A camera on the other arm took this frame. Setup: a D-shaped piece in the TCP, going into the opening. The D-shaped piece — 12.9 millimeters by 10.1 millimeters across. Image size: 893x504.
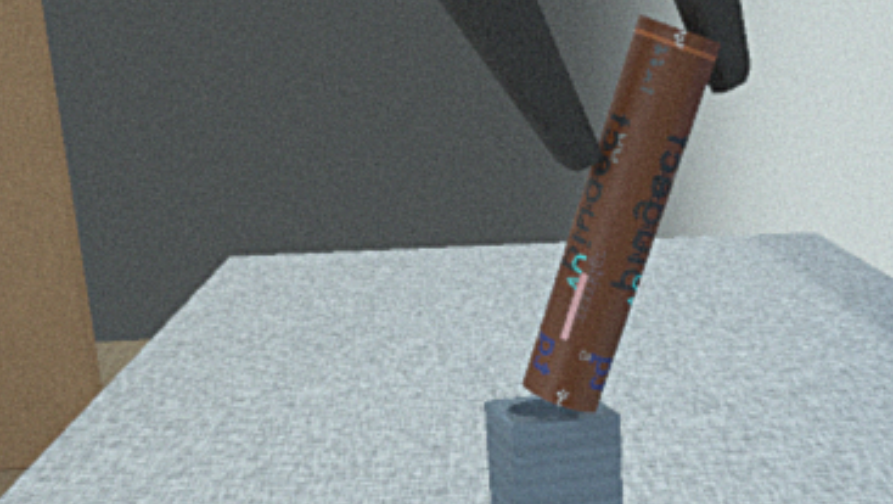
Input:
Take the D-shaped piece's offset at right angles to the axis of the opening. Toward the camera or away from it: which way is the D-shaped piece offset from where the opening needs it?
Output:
Toward
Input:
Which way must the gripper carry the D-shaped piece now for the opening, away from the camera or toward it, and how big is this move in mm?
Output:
Away from the camera, 6.4 mm.
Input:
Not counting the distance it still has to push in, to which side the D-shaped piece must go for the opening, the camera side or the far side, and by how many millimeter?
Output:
To the far side, 6.4 mm.
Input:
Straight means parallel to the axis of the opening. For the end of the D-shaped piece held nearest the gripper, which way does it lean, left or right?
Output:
right
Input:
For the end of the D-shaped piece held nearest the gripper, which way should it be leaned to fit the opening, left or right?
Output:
left
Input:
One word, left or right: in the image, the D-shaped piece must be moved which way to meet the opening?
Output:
left
